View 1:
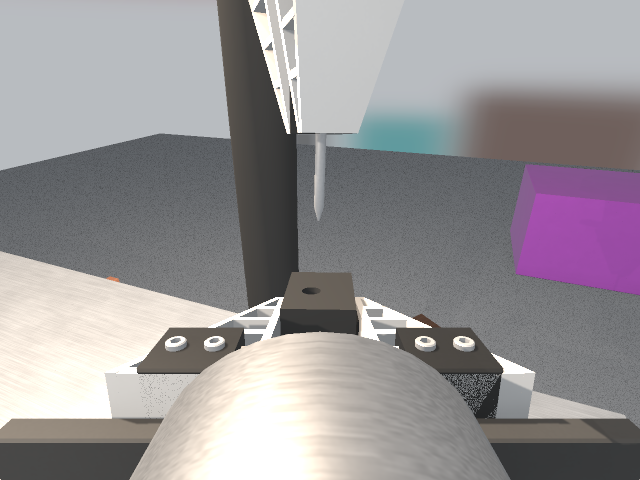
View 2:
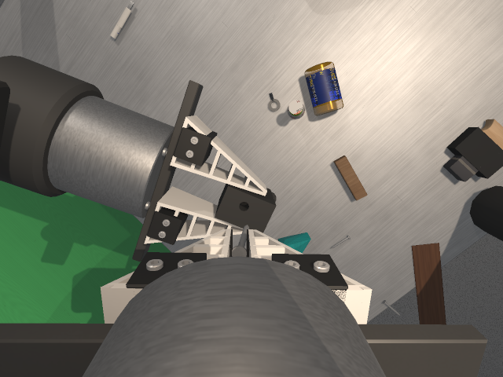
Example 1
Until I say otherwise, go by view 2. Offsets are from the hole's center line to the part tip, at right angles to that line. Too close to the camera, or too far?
Too far.
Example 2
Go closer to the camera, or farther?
Closer.
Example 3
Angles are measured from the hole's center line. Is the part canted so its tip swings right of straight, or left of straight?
Right
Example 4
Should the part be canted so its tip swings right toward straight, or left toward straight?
Left
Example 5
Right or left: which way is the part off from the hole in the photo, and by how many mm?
Right, 1.6 mm
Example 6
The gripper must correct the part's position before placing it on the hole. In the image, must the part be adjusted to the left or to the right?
To the left
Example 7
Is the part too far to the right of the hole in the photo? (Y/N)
Y
